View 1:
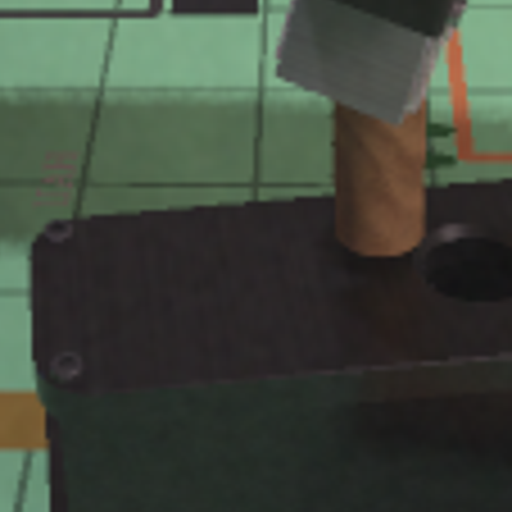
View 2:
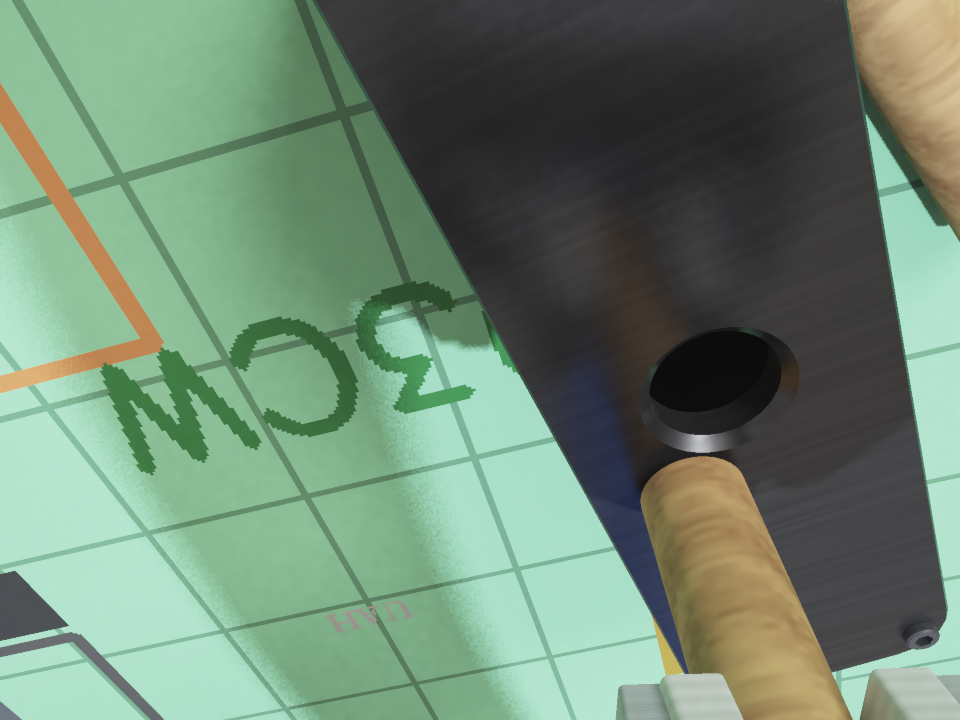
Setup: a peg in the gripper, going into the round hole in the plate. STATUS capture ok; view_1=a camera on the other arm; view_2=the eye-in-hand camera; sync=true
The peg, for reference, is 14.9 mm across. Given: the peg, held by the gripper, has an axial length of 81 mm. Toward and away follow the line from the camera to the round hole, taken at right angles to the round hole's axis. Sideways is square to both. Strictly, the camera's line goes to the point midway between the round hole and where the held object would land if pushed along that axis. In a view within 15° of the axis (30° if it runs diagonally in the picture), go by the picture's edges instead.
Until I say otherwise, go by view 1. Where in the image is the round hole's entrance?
(476, 261)

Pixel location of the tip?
(378, 233)

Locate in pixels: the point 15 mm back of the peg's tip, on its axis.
(379, 159)

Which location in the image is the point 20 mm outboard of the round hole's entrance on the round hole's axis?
(479, 161)

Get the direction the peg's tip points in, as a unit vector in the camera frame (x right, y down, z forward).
[0.08, 0.88, 0.46]

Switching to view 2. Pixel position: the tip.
(691, 490)

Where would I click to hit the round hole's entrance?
(718, 393)

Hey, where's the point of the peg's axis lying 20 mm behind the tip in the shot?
(734, 608)

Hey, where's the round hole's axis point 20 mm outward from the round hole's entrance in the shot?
(771, 505)

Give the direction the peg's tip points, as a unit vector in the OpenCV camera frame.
[-0.04, -0.58, 0.81]

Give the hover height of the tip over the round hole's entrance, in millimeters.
1

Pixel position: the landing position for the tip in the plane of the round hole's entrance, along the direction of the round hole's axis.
(688, 484)

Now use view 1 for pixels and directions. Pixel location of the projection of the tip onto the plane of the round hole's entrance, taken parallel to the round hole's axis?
(378, 239)

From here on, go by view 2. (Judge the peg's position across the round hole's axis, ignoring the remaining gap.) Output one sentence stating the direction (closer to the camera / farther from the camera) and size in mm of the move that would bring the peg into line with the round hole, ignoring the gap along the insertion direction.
Move it 15 mm closer to the camera.

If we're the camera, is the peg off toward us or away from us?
away from us

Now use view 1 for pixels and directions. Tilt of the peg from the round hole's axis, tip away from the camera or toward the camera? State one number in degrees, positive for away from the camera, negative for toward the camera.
0
